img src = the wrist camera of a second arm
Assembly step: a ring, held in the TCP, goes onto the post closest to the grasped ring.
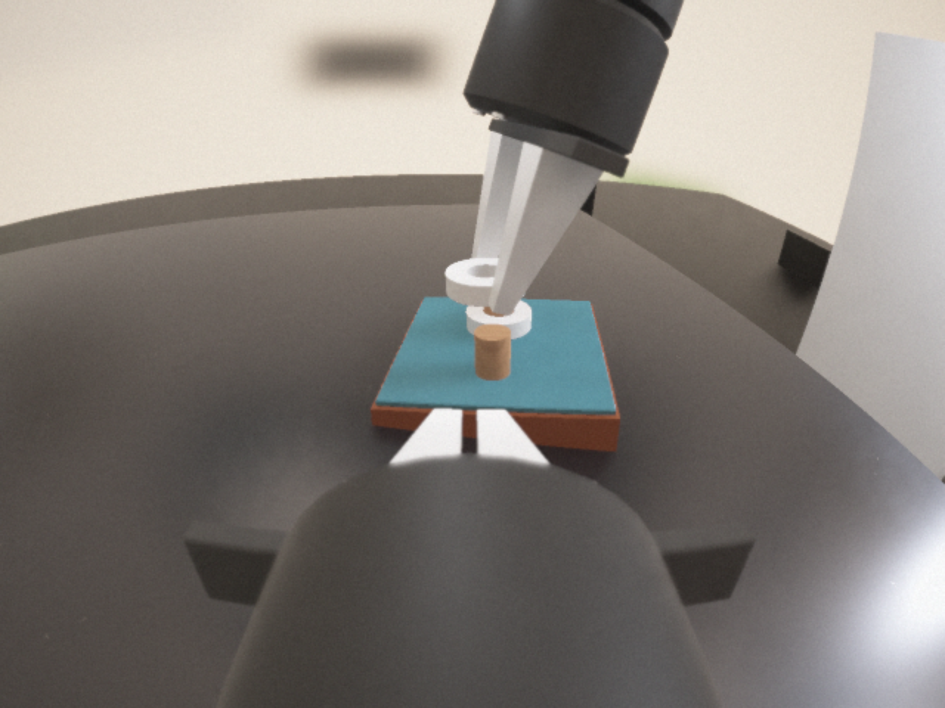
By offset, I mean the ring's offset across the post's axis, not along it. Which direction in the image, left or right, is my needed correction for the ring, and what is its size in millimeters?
Right, 2.3 mm
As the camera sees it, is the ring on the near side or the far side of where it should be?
the far side
